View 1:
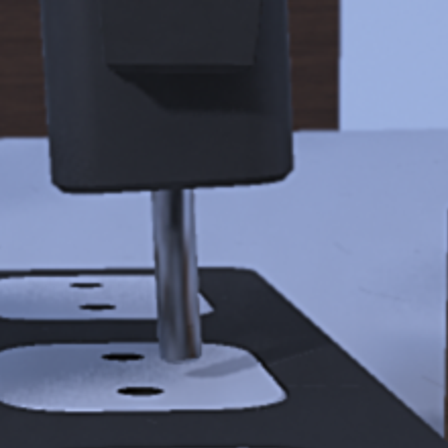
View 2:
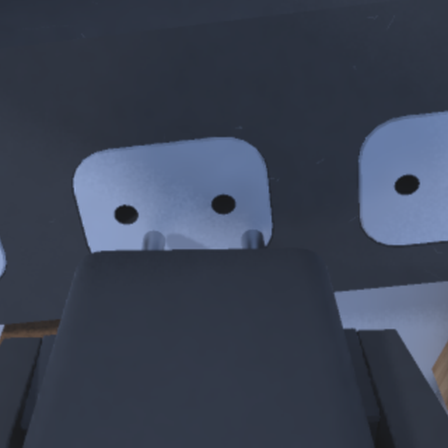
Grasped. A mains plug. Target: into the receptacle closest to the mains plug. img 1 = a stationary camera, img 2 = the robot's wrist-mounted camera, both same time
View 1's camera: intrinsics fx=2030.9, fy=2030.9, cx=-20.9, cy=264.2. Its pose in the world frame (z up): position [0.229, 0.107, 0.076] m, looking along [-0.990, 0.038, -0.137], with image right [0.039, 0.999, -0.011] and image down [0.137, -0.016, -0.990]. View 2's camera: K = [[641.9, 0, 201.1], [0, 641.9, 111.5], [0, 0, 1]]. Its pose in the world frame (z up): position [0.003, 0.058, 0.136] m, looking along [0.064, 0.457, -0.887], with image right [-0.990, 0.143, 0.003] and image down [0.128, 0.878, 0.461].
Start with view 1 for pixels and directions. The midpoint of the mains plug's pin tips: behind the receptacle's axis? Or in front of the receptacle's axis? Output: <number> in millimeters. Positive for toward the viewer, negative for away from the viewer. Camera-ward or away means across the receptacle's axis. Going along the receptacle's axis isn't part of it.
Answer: -5.4
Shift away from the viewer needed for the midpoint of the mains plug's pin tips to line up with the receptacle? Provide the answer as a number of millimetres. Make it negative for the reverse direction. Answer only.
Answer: -5.4
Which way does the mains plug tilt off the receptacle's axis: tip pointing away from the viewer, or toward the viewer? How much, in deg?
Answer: away, 1 deg
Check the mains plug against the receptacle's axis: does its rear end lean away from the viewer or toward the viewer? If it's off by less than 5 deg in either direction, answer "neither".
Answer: neither
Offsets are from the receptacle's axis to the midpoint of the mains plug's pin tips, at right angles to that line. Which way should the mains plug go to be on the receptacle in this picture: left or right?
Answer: left
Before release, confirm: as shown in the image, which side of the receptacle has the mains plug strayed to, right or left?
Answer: Right
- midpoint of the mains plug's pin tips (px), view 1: (179, 343)
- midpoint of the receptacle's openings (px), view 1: (131, 373)
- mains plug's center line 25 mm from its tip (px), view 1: (167, 112)
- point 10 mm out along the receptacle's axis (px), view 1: (131, 280)
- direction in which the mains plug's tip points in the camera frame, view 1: [0.06, 0.99, 0.15]
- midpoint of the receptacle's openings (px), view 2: (174, 209)
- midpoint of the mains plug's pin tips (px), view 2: (203, 237)
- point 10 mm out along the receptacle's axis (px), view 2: (172, 242)
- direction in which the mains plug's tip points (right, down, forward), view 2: [0.01, -0.41, 0.91]
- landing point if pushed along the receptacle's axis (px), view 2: (203, 230)
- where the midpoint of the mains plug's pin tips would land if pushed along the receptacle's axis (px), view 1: (179, 364)
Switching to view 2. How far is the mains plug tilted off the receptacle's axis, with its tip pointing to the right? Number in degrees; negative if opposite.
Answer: 1
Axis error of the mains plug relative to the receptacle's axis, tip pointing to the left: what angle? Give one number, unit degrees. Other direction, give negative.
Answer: -1
